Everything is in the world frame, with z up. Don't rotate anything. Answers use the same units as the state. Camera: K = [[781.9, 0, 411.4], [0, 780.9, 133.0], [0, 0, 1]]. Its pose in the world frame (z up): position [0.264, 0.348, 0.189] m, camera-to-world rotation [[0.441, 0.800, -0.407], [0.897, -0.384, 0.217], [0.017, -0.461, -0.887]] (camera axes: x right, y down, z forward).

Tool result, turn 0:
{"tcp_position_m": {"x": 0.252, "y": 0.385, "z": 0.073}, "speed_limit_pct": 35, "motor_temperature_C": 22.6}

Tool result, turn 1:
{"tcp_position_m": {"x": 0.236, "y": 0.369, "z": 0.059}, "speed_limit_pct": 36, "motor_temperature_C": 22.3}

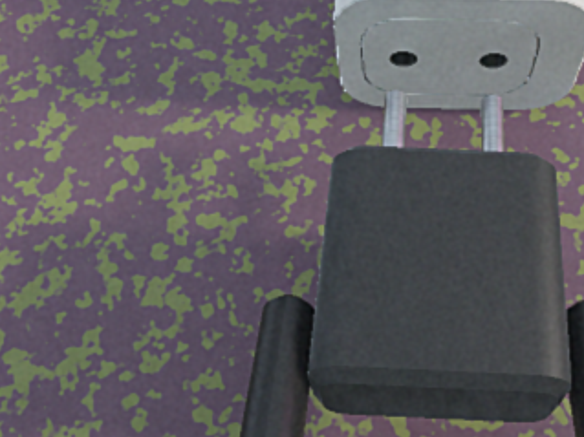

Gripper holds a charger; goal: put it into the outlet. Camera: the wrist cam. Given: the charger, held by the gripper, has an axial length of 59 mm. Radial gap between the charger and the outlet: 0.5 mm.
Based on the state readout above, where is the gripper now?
{"x": 0.236, "y": 0.369, "z": 0.059}
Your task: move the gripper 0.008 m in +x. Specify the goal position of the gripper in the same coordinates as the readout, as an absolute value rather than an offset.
{"x": 0.244, "y": 0.369, "z": 0.059}
